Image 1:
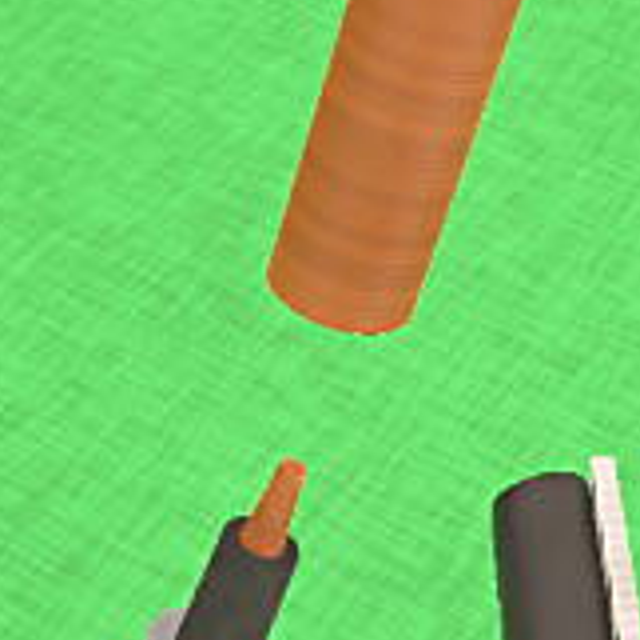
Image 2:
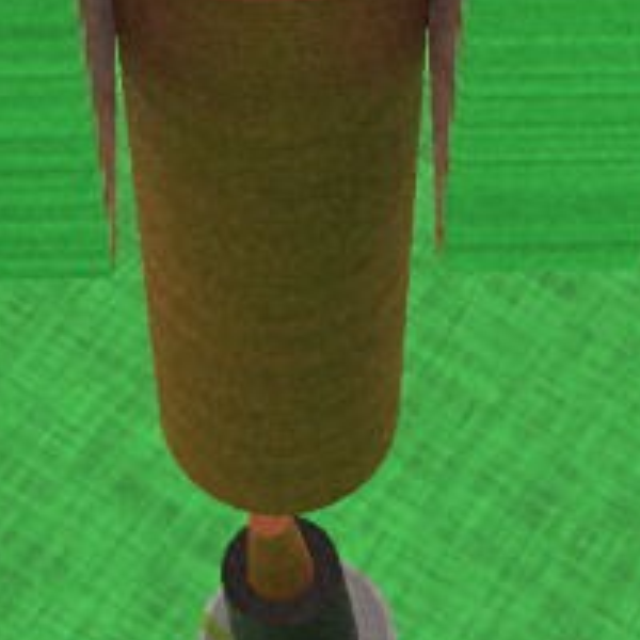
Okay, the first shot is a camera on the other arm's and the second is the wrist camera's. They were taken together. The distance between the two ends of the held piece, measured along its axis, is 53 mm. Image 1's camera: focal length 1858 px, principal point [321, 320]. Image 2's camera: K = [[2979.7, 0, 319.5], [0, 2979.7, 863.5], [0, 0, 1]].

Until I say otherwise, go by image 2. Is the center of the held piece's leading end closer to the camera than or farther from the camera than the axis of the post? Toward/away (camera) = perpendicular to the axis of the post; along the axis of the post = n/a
Closer
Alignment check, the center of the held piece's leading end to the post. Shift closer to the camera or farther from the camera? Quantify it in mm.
Farther, 1.1 mm
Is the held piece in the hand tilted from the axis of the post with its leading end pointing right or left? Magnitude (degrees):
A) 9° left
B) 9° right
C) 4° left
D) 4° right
C
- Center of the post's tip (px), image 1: [293, 466]
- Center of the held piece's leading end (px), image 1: [339, 294]
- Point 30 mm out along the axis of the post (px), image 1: [407, 194]
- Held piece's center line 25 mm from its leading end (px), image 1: [421, 39]
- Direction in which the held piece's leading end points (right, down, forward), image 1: [-0.27, 0.83, 0.48]
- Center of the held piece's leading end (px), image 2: [279, 406]
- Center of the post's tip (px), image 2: [269, 517]
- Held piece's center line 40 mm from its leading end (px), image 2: [271, 22]
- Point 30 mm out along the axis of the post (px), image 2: [223, 305]
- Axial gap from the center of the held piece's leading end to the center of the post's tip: 18.4 mm
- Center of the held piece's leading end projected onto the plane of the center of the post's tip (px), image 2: [302, 526]
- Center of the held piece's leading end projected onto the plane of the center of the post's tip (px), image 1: [272, 456]
